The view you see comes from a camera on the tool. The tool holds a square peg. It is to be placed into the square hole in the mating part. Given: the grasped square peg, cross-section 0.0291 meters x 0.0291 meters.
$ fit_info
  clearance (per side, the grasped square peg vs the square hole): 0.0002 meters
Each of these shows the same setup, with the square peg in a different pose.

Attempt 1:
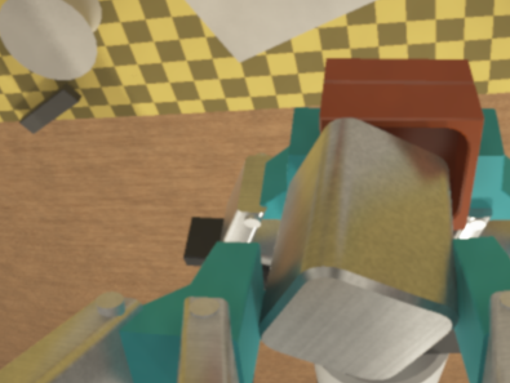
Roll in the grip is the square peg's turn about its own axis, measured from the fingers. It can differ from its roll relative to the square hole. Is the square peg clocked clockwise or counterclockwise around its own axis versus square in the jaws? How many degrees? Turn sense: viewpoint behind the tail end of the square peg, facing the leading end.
27° clockwise

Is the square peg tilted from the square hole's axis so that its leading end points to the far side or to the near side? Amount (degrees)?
0°
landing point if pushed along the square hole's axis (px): [366, 175]
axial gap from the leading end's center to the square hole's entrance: 1.0 mm

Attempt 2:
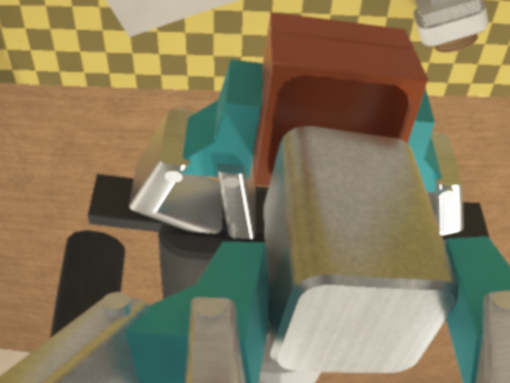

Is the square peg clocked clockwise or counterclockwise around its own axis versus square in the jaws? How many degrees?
16° clockwise

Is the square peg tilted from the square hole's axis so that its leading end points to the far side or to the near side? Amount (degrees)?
0°
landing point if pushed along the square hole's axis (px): [332, 155]
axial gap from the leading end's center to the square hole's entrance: 8.8 mm

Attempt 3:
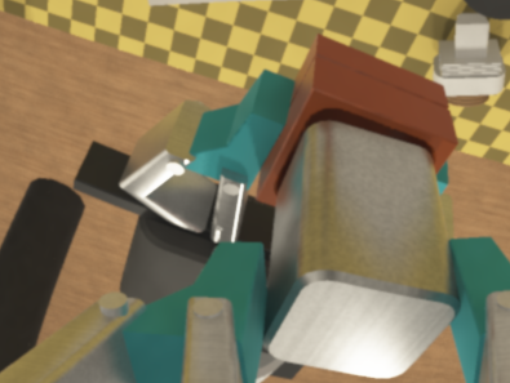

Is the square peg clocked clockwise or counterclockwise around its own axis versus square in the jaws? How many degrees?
22° clockwise

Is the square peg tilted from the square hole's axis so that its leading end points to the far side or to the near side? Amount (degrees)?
1° to the near side
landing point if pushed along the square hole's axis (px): [352, 175]
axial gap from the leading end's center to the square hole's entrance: 1.4 mm

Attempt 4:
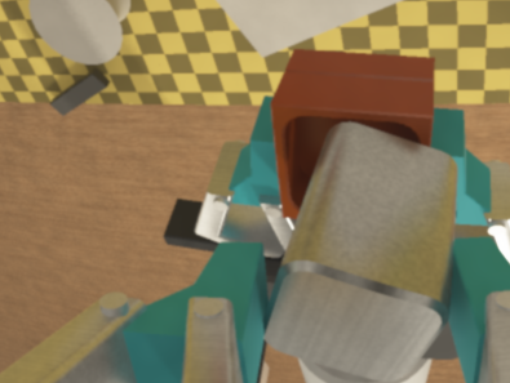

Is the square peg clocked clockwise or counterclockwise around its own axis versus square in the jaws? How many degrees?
16° clockwise

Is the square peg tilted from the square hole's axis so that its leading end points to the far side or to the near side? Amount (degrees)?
1° to the far side
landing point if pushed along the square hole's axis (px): [380, 177]
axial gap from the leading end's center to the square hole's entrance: 1.9 mm

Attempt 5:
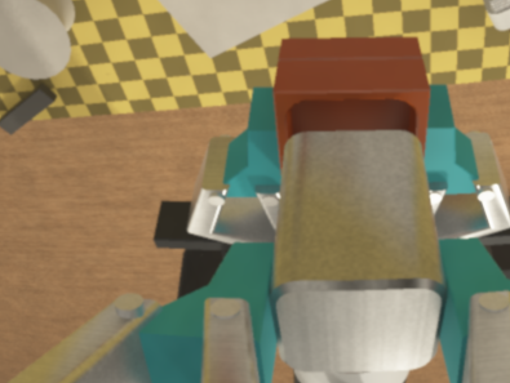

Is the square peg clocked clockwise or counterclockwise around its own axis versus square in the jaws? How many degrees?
0°

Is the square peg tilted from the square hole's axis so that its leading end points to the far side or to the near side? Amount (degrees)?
0°
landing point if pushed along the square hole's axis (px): [352, 152]
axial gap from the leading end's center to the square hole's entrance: 9.4 mm

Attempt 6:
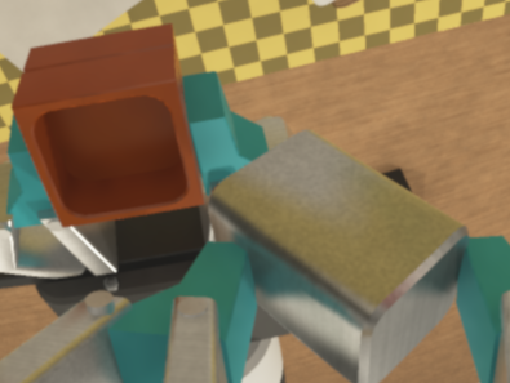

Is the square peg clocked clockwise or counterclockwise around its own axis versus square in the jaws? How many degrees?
1° clockwise
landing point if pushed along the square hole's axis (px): [258, 173]
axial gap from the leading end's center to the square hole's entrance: 9.4 mm
